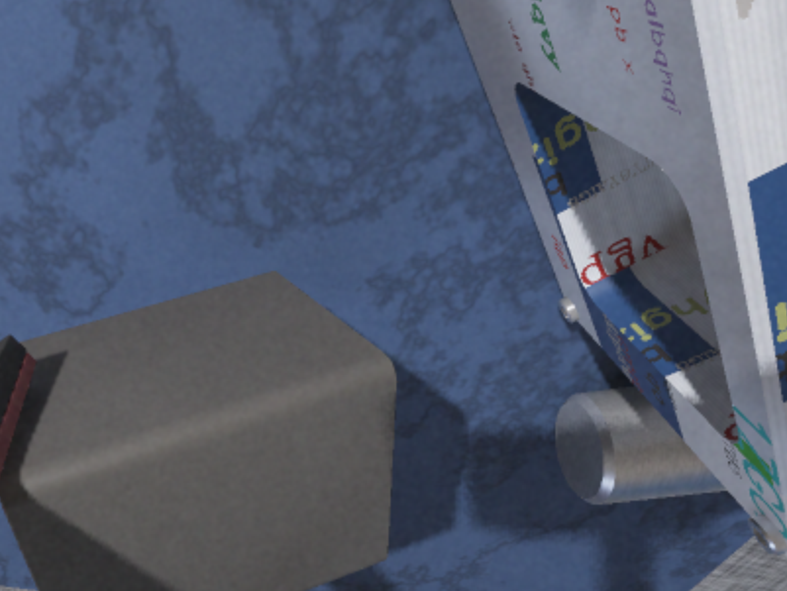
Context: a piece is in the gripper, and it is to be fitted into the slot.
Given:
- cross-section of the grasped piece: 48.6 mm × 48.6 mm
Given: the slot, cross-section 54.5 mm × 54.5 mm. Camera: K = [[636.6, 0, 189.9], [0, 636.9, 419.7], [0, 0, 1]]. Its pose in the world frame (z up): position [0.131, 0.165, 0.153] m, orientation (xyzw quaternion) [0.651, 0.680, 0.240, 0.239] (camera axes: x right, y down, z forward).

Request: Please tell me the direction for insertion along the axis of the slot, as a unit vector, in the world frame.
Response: [-0.61, 0.79, 0.00]
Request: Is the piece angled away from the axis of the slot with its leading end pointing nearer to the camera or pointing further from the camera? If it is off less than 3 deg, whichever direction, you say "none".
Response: further
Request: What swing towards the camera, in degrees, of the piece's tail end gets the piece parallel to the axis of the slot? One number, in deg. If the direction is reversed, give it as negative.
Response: -34
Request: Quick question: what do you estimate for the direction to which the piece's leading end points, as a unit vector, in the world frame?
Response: [-0.15, 0.93, -0.35]
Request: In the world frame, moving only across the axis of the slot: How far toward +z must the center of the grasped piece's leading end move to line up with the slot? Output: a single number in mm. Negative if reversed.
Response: 2.8
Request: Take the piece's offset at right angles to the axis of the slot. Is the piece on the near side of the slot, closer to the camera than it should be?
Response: No
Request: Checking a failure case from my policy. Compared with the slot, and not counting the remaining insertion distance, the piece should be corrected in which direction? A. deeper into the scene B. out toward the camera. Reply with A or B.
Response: B
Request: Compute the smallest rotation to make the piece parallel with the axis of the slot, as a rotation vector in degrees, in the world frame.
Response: [17, 13, 27]
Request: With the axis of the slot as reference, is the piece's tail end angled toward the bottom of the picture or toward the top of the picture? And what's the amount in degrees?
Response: up, 8 deg
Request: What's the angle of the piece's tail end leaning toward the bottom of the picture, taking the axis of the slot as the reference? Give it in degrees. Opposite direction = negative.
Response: -8
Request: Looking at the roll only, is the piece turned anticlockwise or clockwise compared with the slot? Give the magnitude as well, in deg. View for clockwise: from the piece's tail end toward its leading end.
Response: clockwise, 1 deg
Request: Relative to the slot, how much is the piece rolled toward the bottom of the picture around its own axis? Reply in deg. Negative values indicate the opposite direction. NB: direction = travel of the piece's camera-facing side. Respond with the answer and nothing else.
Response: 1
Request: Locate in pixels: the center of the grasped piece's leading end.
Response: (326, 410)
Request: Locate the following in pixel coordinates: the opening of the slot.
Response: (618, 254)
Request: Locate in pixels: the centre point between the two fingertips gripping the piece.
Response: (115, 472)
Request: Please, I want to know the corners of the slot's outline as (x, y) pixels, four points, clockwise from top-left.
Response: (507, 74), (681, 177), (744, 459), (585, 294)
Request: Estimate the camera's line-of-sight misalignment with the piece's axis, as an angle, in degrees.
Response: 67 deg
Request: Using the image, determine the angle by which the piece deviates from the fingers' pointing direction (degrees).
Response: 70 deg
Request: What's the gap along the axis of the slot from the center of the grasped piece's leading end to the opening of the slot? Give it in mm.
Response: 57.4 mm
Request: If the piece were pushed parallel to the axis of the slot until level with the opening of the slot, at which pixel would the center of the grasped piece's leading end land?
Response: (615, 266)
